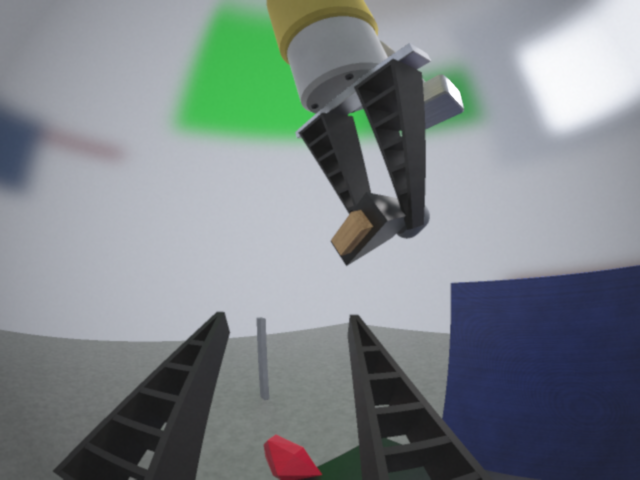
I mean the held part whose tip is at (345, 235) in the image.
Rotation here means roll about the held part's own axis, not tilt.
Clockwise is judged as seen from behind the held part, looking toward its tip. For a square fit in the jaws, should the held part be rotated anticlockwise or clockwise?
anticlockwise
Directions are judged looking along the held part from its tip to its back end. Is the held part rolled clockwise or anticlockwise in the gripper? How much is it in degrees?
anticlockwise, 28°
